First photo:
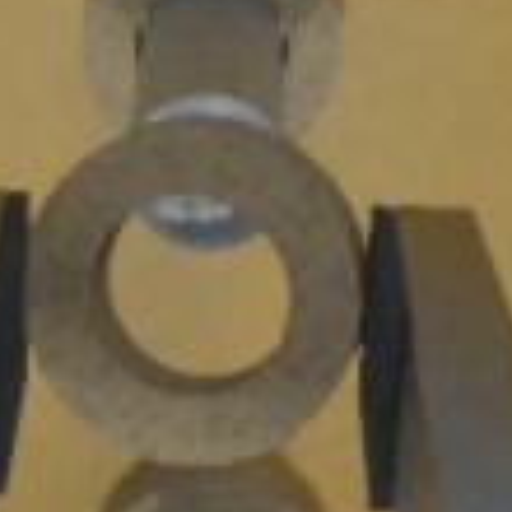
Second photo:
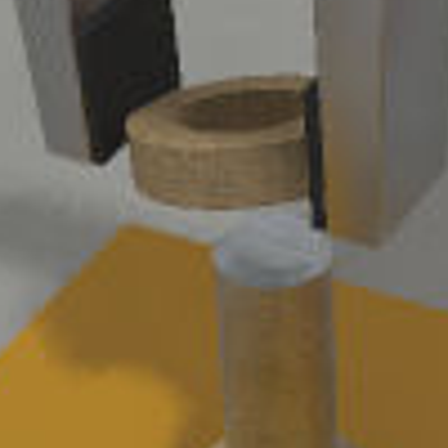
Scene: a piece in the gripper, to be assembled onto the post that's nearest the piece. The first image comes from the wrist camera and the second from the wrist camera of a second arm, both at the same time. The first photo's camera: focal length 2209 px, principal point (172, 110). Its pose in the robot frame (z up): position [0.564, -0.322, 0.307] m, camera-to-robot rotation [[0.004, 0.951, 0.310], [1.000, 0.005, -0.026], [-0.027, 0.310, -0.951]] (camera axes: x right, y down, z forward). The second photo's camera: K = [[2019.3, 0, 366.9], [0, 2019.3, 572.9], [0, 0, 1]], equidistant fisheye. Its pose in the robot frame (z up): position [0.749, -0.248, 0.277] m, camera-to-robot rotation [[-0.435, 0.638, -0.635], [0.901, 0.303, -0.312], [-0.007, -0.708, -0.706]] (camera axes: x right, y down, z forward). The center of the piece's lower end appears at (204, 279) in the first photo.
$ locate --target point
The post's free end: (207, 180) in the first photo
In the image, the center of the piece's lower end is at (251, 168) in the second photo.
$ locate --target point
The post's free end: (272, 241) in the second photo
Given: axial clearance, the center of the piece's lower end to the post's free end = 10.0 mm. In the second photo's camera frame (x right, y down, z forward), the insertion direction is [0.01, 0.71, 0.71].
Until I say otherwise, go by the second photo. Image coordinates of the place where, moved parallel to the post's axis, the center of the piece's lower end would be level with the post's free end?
(256, 259)
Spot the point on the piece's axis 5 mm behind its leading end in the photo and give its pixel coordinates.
(245, 115)
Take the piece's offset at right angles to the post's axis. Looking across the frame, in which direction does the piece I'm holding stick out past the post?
To the left.
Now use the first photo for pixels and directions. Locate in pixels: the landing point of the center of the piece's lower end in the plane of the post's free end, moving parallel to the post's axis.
(206, 223)
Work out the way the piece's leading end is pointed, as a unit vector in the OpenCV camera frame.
[0.20, -0.12, 0.97]
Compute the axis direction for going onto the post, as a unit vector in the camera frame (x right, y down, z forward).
[0.03, -0.31, 0.95]
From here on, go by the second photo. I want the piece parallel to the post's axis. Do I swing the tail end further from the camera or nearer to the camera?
nearer
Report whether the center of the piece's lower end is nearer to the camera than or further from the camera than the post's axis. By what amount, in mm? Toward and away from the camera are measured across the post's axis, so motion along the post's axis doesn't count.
3 mm nearer
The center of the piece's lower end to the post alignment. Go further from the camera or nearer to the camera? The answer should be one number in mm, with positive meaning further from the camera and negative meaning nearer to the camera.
3
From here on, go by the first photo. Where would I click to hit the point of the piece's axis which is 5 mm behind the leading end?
(189, 295)
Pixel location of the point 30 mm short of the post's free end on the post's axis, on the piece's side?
(200, 367)
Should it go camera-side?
Yes.
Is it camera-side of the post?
No.
